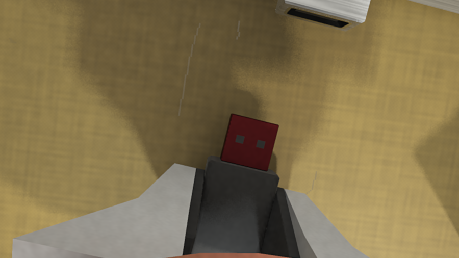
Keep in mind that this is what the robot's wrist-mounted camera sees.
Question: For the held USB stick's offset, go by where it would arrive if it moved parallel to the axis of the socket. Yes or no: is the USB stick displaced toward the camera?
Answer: No
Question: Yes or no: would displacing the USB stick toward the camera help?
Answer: Yes
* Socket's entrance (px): (317, 18)
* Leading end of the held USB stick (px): (254, 118)
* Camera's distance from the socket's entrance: 8.8 cm
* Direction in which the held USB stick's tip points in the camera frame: [0.24, -0.97, -0.06]
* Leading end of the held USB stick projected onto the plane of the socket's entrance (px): (278, 23)
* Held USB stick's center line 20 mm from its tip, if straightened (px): (235, 195)
